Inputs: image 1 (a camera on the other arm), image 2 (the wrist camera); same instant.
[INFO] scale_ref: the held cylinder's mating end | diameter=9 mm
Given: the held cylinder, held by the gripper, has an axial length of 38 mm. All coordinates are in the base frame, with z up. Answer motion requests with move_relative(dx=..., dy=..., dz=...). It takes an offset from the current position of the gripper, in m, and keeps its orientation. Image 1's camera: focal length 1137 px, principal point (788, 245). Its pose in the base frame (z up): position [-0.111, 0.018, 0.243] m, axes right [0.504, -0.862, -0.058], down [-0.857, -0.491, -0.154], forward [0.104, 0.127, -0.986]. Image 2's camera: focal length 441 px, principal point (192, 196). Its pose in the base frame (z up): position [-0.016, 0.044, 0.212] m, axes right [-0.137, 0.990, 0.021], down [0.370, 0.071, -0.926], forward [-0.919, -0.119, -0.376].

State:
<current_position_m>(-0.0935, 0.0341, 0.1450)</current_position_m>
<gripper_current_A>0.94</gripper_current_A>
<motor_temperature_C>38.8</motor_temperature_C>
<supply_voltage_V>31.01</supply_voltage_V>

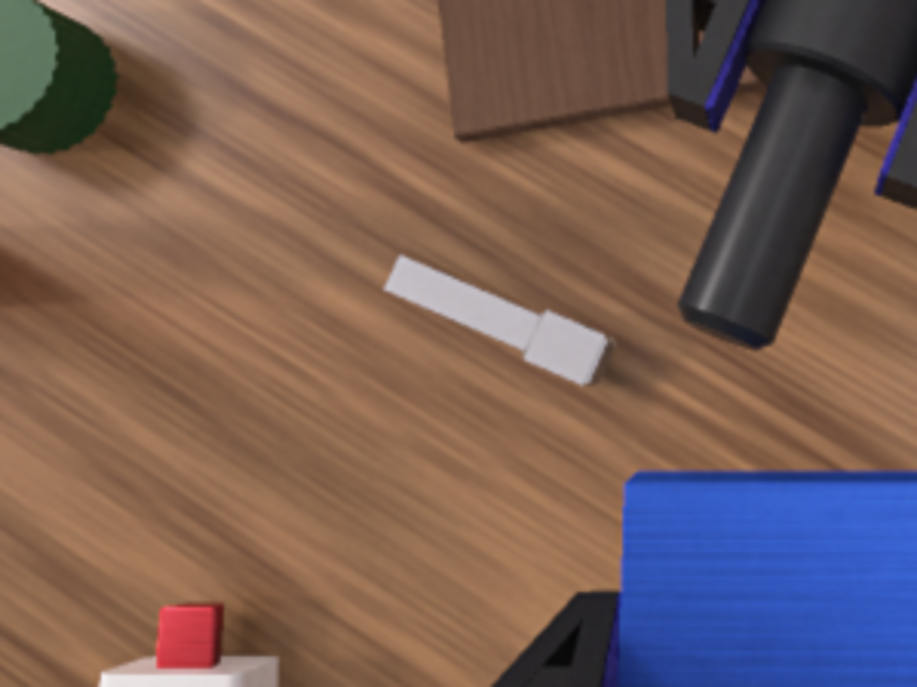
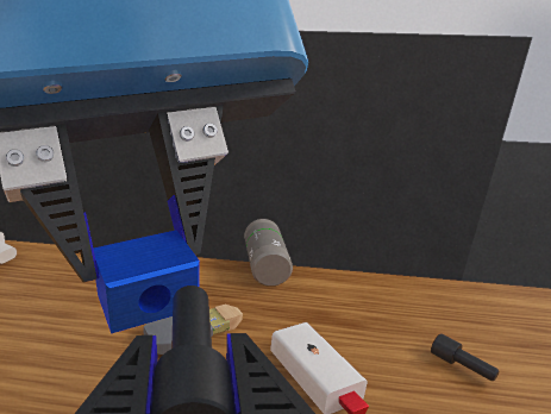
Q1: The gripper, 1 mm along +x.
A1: move_relative(dx=0.0010, dy=0.0000, dz=0.0000)

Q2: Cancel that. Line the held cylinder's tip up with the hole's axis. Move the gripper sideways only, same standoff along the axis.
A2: move_relative(dx=0.0026, dy=-0.0053, dz=-0.0076)
